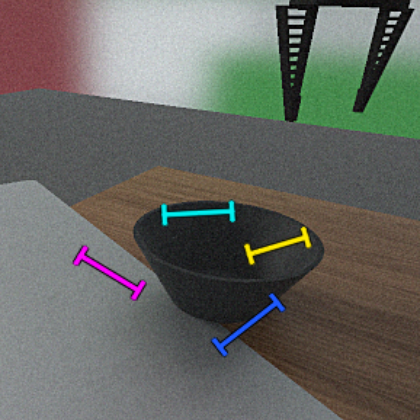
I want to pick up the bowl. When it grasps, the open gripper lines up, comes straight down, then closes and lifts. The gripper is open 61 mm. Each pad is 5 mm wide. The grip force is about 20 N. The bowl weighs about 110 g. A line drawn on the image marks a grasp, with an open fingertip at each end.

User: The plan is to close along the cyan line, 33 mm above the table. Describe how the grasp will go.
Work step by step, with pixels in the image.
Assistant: Open fingertips: [164, 214] and [232, 211]
Way in: clear.
Between the pads: nothing. They close 13 mm to the side of it.
Answer: The fingers miss it, and close on air.
